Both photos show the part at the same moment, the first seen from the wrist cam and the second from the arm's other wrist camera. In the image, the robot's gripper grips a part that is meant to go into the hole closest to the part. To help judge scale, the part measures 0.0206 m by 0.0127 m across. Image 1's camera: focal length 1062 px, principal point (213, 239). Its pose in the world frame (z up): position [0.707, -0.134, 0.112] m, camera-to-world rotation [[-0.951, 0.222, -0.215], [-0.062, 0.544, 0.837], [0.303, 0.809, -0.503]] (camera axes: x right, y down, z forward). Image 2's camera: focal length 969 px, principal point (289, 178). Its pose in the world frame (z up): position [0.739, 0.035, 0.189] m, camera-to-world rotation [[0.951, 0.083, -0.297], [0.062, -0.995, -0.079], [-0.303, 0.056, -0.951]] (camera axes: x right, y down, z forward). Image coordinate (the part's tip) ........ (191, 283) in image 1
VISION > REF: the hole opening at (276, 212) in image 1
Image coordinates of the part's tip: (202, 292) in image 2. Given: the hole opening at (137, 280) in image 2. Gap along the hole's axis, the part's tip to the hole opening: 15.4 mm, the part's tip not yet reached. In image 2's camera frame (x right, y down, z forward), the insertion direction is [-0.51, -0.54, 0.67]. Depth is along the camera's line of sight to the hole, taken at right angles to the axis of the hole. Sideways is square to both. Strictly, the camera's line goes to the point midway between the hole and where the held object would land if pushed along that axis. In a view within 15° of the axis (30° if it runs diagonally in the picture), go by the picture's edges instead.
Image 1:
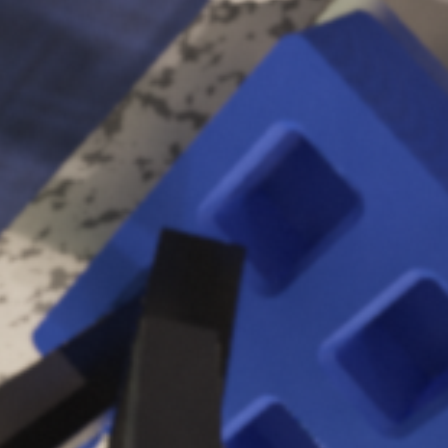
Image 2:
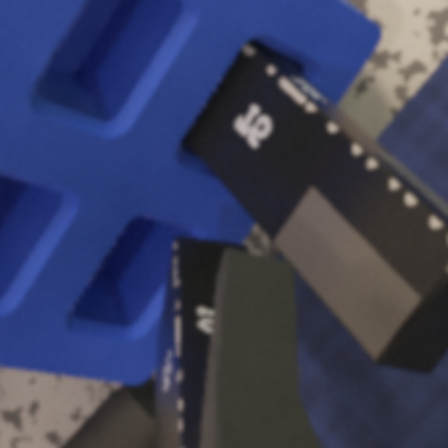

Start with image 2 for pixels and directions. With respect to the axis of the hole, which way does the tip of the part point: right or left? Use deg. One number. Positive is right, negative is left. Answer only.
14

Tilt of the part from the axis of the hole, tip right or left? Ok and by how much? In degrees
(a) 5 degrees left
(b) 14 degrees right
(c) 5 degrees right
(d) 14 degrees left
b

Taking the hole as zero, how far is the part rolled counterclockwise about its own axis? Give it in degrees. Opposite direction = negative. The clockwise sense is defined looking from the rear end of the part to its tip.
22

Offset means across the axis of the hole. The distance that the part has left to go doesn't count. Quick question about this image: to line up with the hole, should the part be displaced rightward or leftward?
It should be displaced leftward.

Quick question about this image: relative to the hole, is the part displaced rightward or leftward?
It's displaced rightward.

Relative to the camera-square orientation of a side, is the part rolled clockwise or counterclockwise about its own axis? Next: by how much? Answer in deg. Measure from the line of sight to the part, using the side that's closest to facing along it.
Clockwise, 14 degrees

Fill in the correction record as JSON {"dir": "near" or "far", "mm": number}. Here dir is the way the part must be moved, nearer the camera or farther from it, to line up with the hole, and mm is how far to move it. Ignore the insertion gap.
{"dir": "far", "mm": 4.8}

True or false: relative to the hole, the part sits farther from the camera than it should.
False

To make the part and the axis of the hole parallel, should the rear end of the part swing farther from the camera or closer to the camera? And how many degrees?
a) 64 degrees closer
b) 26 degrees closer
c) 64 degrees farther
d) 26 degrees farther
d

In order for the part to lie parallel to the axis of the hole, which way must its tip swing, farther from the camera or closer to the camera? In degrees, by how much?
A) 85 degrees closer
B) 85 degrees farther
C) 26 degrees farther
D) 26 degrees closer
D
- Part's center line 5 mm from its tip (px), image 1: (187, 306)
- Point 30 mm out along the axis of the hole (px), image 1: (170, 283)
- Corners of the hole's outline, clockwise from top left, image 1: (288, 127), (358, 204), (265, 292), (202, 220)
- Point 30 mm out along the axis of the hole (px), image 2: (213, 392)
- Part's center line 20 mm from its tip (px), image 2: (207, 353)
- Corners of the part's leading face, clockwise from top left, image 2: (178, 237), (244, 246), (224, 345), (160, 338)
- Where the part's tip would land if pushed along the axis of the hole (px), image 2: (163, 240)
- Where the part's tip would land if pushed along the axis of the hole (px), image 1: (243, 248)

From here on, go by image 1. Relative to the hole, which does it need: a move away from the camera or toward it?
toward

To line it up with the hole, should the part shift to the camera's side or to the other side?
the camera's side

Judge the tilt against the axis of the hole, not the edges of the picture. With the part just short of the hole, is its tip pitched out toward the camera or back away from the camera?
Back away from the camera

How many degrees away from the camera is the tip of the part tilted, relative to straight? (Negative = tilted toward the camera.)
5°

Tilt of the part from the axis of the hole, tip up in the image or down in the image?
Up

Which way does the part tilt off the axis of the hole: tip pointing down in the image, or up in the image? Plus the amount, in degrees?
Up, 29 degrees
